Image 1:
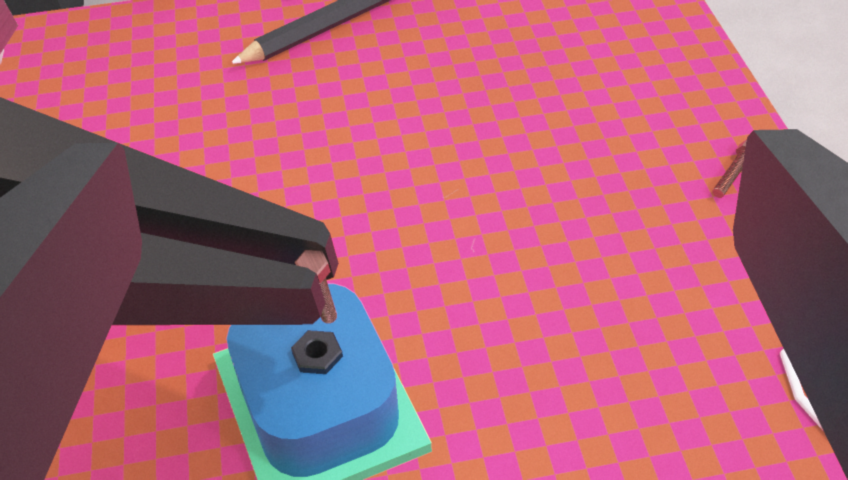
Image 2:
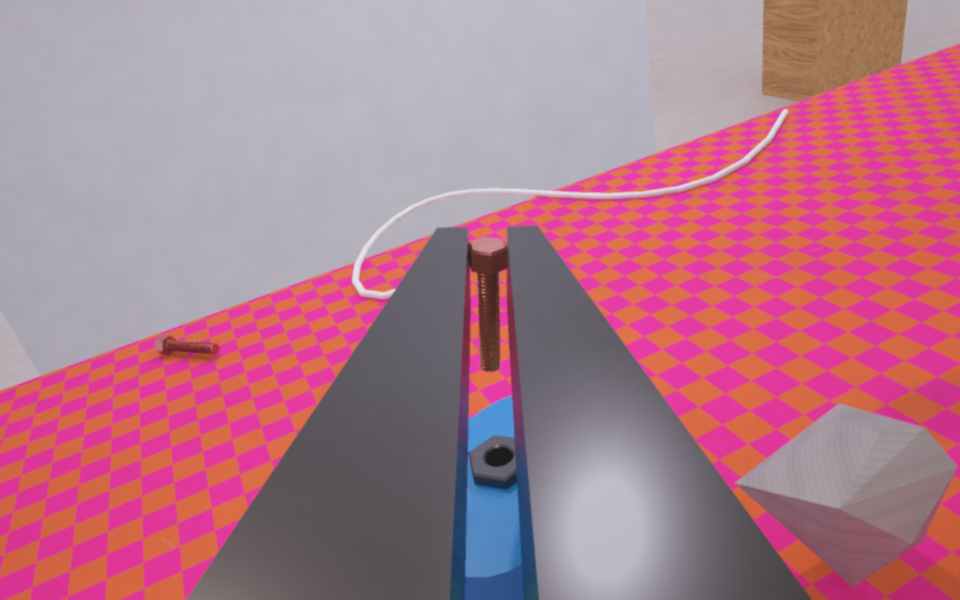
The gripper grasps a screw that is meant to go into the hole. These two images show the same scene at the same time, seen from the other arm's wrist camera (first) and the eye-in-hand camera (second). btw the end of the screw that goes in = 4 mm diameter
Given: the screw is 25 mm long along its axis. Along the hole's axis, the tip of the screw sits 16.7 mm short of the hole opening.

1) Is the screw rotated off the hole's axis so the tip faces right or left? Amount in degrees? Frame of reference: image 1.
Right, 4 degrees
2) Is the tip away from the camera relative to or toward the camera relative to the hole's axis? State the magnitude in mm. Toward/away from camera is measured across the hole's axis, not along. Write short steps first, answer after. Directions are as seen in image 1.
Image 1: tip at (329, 316), hole at (316, 348)
Image 2: tip at (490, 366), hole at (498, 455)
Let g be the gap along the axis, d the offset away from image 1's camera, and s the offset to the right in image 1
s ≈ 4.5 mm
In image 1 it looks 6.7 mm out along the axis: 0.59 g + 0.81 d - 0.01 s = 6.7
In image 2 it looks 16.1 mm out along the axis: 0.74 g - 0.22 d + 0.63 s = 16.1
Solving: g = 16.8 mm, d = -3.9 mm
=> Toward, 3.9 mm
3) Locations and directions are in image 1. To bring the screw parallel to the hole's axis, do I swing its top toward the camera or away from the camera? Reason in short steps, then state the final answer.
If it were straight, the screw would be seen about 38° from end-on
It's seen about 29° from end-on
Its top leans 38 - 29 = 9° toward the camera, so its tip points away from the camera
=> Away
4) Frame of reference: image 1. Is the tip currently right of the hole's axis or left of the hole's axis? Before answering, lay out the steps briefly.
Tip at (329, 316), hole at (316, 348)
Gap along the axis ≈ 16.7 mm
Pushed straight in, it lands at (336, 357)
Its miss has a component of 18.0 px right
Scale that way ≈ 4.03 px/mm
Offset = 18.0 / 4.03 = 4.5 mm
=> Right
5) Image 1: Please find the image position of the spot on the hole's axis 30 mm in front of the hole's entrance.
(301, 272)
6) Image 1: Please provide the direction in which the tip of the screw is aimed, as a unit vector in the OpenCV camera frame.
[0.07, 0.53, 0.84]
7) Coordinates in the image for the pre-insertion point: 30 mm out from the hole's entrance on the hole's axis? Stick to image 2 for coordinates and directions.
(468, 325)
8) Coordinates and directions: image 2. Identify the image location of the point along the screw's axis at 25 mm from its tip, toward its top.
(487, 245)
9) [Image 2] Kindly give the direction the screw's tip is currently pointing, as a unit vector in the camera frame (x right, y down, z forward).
[0.02, 0.87, 0.50]
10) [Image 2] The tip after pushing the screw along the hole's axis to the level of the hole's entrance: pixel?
(504, 434)
